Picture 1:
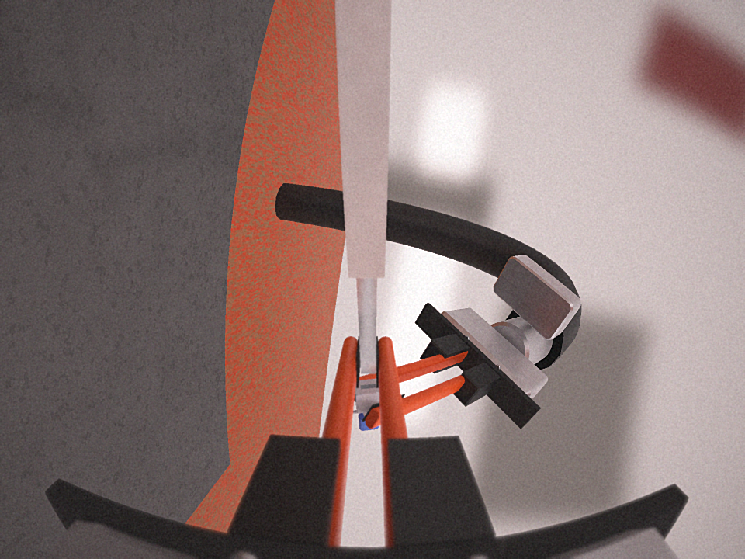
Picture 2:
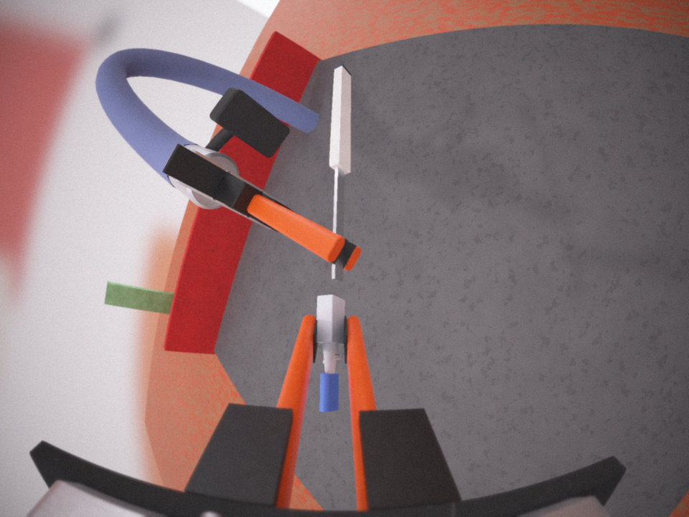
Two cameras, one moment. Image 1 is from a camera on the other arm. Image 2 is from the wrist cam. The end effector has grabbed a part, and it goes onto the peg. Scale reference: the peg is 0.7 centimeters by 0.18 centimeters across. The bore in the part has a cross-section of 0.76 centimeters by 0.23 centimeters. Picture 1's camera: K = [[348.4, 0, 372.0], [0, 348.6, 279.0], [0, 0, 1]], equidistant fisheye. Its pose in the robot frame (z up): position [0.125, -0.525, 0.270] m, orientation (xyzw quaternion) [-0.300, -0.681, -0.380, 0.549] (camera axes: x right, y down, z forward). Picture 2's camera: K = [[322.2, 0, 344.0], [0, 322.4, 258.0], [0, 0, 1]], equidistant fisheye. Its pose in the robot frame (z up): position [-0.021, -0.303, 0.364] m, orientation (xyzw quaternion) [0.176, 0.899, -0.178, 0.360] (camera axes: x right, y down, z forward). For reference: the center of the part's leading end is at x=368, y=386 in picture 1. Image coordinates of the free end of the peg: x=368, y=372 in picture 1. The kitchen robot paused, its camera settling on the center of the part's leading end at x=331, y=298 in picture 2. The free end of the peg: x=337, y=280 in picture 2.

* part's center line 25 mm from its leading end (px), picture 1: x=368, y=407
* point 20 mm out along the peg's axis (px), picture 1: x=368, y=391
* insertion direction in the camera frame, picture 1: [0.00, -0.72, -0.70]
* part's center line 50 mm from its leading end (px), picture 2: x=329, y=402
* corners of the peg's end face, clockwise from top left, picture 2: x=331, y=278, x=334, y=278, x=342, y=281, x=339, y=282
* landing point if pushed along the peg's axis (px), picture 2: x=332, y=281
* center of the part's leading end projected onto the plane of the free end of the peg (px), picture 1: x=368, y=378
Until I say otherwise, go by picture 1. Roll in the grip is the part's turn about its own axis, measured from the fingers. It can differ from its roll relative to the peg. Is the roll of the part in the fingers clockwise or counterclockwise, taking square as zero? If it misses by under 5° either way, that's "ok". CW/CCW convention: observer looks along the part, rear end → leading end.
counterclockwise
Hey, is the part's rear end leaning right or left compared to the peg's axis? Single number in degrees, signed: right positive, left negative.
0
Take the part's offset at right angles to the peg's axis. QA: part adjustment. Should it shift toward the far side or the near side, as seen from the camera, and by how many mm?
Far side, 3.3 mm
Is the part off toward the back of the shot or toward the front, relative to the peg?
Toward the front
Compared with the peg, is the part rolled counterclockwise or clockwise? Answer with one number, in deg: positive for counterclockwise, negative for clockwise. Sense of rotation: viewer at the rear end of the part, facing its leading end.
-7
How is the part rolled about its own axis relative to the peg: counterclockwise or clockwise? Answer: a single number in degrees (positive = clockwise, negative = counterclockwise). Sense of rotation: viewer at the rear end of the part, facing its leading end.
7
